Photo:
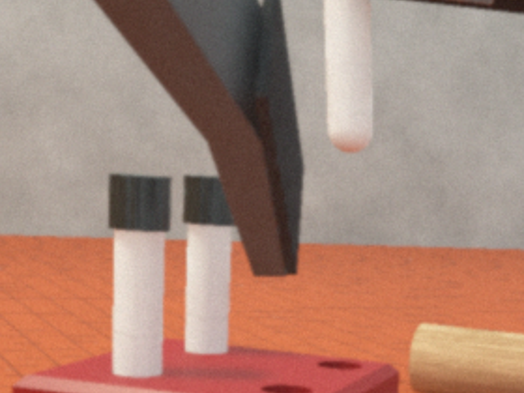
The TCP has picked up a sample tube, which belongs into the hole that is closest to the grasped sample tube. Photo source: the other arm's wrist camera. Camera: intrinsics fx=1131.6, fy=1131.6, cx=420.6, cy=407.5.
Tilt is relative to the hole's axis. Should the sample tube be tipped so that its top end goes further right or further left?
right
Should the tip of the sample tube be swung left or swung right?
It should be swung left.
